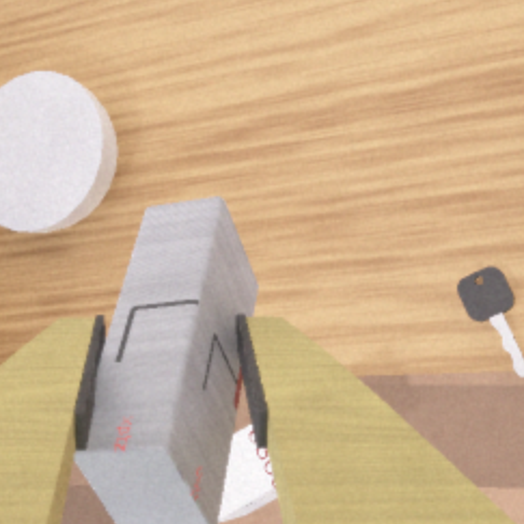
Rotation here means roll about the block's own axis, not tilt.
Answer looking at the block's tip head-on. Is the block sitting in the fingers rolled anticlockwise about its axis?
No
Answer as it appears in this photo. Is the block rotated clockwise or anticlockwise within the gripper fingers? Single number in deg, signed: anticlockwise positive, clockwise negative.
19
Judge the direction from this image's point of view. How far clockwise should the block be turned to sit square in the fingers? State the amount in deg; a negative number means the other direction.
19
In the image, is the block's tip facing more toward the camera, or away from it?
Away
